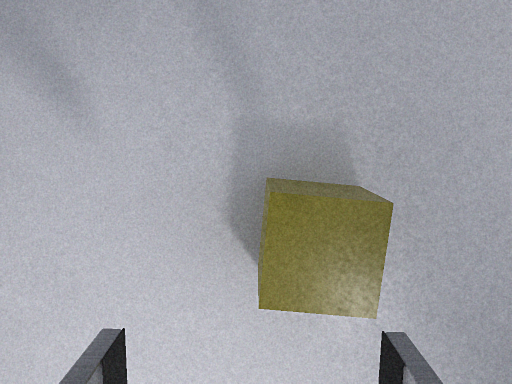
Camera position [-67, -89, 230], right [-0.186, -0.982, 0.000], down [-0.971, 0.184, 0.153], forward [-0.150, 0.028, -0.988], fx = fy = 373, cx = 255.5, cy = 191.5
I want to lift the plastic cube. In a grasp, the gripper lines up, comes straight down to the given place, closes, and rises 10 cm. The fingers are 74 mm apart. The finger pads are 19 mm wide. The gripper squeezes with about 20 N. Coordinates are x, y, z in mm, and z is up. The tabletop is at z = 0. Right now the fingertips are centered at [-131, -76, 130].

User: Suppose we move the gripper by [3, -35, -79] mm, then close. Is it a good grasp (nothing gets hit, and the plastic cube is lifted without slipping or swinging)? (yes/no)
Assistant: yes

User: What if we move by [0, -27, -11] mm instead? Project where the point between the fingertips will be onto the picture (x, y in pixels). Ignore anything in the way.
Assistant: [336, 324]
